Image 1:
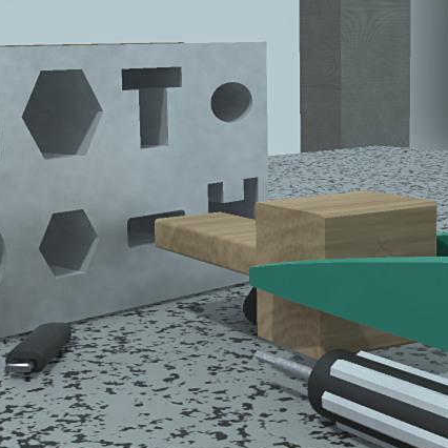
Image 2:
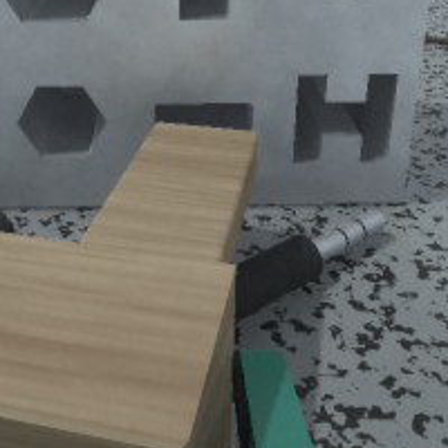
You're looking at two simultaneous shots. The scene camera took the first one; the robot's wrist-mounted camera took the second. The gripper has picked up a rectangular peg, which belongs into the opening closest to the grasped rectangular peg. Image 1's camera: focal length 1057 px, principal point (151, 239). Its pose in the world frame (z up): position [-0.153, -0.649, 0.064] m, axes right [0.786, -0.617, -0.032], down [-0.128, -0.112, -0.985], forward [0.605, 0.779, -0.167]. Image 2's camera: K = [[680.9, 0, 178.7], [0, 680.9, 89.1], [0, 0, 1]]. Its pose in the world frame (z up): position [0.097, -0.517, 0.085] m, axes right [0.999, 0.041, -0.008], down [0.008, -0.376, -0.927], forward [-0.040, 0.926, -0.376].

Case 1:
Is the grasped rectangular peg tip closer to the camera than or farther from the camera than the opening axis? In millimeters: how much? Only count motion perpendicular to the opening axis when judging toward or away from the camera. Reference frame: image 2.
1 mm closer

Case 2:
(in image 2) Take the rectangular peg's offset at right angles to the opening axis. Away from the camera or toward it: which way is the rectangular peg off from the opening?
toward

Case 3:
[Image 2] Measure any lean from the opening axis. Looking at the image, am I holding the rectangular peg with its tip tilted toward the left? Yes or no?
No

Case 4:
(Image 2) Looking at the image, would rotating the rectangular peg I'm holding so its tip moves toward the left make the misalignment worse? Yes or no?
No

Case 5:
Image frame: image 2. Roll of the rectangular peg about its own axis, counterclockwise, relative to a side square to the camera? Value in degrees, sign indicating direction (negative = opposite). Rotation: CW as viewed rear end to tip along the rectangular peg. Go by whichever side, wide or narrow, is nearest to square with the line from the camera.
21
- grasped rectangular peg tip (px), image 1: (189, 229)
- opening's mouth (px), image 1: (157, 228)
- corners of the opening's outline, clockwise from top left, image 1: (126, 218), (185, 209), (186, 238), (128, 248)
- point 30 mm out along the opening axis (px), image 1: (211, 236)
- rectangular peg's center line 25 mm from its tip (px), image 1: (223, 238)
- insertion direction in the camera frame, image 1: [-0.66, -0.11, 0.75]
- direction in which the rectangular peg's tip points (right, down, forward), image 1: [-0.45, -0.13, 0.88]
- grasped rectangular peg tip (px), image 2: (206, 144)
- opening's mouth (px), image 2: (203, 121)
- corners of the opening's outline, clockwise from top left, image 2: (152, 104), (254, 103), (252, 138), (153, 139)
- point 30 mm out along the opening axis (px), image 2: (208, 170)
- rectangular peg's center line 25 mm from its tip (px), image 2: (185, 190)
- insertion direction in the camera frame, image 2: [-0.01, -0.38, 0.93]
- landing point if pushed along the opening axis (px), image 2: (203, 117)
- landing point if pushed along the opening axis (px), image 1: (157, 225)
